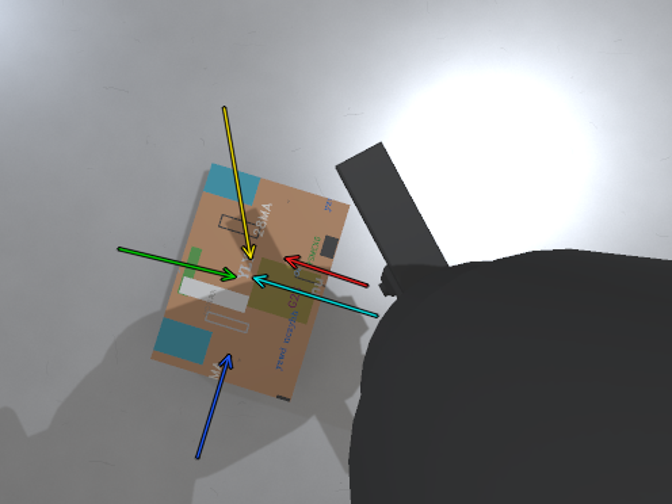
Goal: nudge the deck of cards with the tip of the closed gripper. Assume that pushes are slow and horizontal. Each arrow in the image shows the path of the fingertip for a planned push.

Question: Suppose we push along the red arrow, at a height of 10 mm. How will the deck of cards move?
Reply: It slides, and turns counterclockwise by about 25° (seen from above).
